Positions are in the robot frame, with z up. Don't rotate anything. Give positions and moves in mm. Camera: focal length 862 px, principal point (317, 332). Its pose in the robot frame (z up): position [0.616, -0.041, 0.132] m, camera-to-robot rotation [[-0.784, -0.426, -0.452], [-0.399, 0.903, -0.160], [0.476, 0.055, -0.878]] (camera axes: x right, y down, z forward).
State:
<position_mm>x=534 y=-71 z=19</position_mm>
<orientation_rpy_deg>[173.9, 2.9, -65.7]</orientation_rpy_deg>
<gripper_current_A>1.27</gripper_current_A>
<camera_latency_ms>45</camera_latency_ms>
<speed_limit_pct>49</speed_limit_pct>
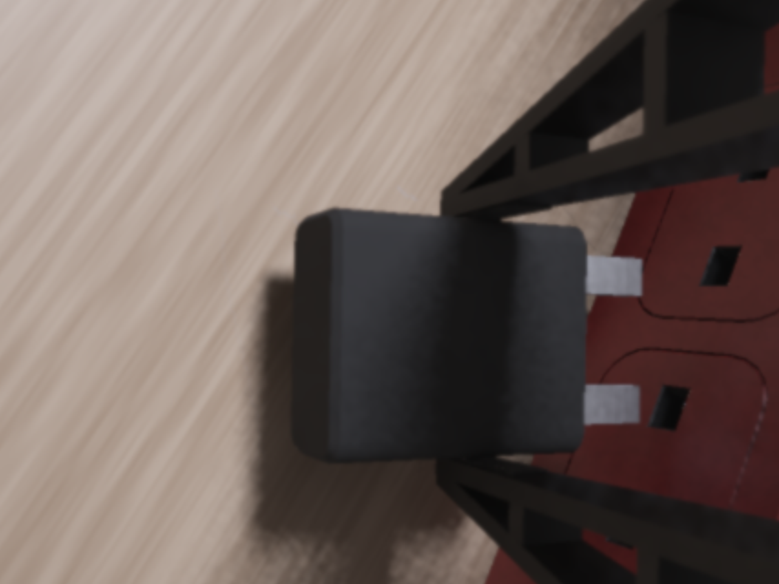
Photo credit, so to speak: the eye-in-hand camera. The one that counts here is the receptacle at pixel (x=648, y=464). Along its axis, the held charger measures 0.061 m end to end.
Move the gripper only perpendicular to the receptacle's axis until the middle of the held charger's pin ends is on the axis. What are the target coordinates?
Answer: x=534 y=-52 z=21
